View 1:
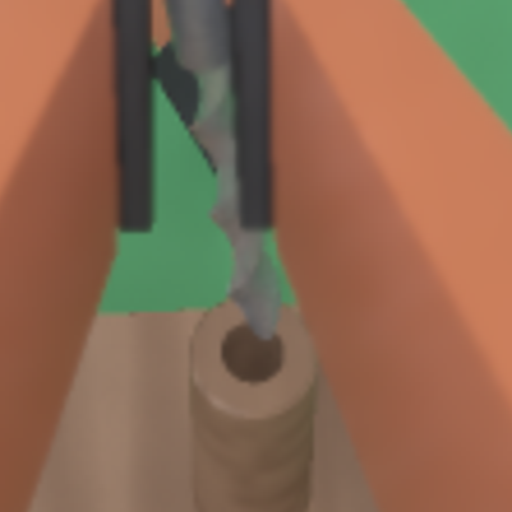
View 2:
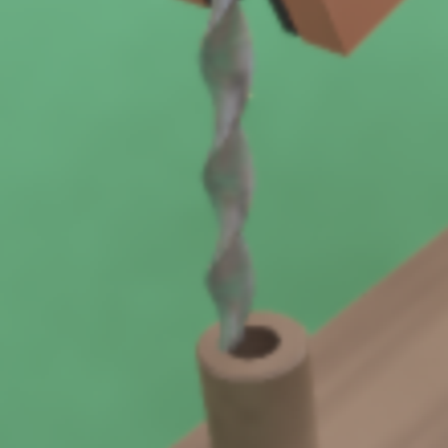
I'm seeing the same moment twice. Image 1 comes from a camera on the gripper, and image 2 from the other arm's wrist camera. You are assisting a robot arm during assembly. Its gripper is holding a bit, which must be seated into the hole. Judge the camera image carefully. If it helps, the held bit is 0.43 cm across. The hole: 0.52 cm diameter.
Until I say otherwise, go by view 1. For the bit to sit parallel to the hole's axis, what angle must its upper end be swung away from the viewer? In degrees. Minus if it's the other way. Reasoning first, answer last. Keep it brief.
Leading end at x=258, y=317
30 mm back along its center line: x=214, y=94
If it were straight, that would be at x=261, y=83
The difference has a component of 10.2 px toward the viewer
At about 11.81 px/mm, that's 10.2 / 11.81 = 0.9 mm
Its upper end leans asin(0.9 / 30) = 2° that way, so its leading end points away from the viewer
=> 2

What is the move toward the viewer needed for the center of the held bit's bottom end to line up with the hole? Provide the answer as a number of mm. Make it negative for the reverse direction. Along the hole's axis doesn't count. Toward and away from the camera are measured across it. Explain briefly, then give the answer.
View 1: leading end at x=258, y=317, hole at x=252, y=352
View 2: leading end at x=230, y=337, hole at x=252, y=342
Let g be the gap along the axis, d the offset away from view 1's camera, and s the offset to the right in view 1
s ≈ 0.4 mm
In view 1 it looks 2.6 mm out along the axis: 0.49 g + 0.87 d = 2.6
In view 2 it looks 0.6 mm out along the axis: 0.8 g - 0.38 d + 0.47 s = 0.6
Solving: g = 1.5 mm, d = 2.1 mm
=> 2.1
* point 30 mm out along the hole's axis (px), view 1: x=255, y=122
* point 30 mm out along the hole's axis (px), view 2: x=213, y=41
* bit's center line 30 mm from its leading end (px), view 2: x=225, y=41
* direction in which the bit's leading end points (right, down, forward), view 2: [-0.10, 0.74, 0.66]
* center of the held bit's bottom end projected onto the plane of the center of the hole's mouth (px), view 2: x=232, y=351
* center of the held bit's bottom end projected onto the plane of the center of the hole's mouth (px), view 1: x=258, y=327

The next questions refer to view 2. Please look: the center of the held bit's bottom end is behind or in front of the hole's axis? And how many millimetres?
in front, 1.0 mm

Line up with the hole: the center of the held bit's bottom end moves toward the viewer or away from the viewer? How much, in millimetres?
away, 1.0 mm
